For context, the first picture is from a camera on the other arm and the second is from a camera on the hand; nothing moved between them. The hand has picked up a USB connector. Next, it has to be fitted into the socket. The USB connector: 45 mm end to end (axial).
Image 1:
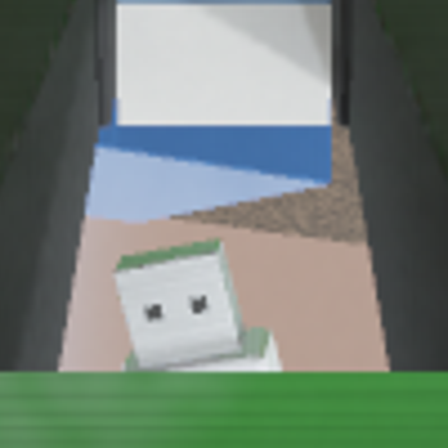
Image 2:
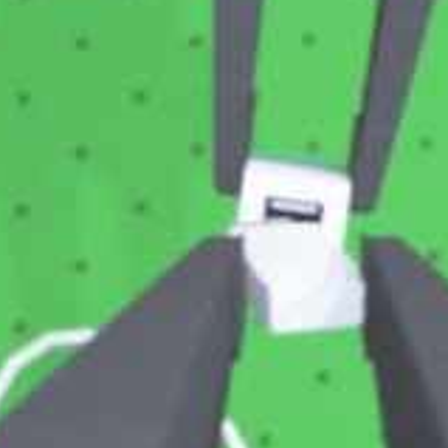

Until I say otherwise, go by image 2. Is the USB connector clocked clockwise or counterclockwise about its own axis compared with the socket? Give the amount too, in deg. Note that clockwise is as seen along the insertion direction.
counterclockwise, 8°
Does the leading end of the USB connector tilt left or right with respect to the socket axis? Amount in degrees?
left, 14°
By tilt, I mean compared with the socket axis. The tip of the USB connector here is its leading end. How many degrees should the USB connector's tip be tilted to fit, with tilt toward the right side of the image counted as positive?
14°
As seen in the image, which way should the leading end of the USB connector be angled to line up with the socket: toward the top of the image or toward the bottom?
bottom
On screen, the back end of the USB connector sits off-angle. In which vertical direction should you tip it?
Up
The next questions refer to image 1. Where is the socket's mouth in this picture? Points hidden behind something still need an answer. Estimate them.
(223, 107)
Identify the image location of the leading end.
(167, 254)
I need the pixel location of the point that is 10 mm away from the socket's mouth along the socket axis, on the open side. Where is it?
(223, 195)
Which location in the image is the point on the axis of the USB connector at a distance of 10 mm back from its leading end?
(188, 335)
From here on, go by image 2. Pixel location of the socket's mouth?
(293, 211)
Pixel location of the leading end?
(260, 230)
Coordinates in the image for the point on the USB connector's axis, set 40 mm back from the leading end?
(309, 295)
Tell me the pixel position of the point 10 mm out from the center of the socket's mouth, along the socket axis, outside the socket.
(293, 222)
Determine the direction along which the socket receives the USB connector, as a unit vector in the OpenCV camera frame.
[-0.02, -0.27, 0.96]
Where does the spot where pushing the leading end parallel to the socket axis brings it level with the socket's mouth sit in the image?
(263, 211)
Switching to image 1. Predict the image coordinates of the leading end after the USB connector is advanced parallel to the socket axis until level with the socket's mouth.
(166, 105)
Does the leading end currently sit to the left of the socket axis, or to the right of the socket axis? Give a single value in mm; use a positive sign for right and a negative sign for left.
-6.3
